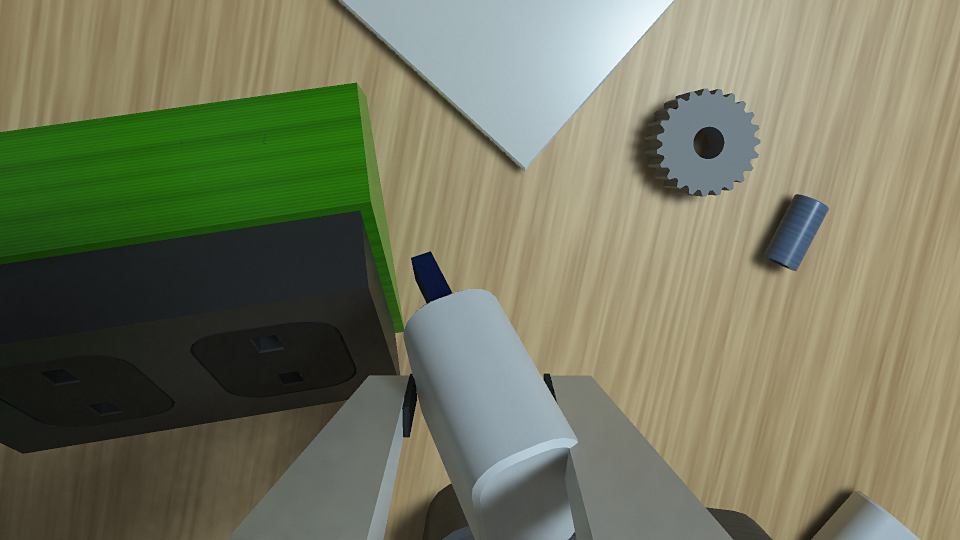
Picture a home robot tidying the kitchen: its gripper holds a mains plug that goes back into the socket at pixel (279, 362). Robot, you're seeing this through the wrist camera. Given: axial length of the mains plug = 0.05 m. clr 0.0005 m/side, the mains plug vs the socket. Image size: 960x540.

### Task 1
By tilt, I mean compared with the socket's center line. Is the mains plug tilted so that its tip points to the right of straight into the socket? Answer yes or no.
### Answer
no
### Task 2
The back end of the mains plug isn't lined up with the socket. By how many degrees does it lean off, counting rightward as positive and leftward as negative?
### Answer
+11°
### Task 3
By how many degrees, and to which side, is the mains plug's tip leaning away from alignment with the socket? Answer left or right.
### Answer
11 degrees, left
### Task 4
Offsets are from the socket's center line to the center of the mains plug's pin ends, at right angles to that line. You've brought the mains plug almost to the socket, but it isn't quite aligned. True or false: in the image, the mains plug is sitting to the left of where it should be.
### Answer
False
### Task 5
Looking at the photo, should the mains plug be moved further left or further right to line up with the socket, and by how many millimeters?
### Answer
Further left, 33.2 mm
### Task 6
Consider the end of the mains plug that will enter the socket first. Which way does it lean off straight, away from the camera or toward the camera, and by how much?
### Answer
Away from the camera, 17°
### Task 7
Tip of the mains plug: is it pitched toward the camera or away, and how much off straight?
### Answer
Away, 17°
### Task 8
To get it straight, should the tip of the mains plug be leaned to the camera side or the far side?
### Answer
Lean it 17° to the camera side.
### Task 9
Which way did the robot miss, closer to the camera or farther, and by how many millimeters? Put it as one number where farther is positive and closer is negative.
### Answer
-34.2 mm
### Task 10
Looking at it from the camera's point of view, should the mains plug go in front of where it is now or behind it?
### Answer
behind
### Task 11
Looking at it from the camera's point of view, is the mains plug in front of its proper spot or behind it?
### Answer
front
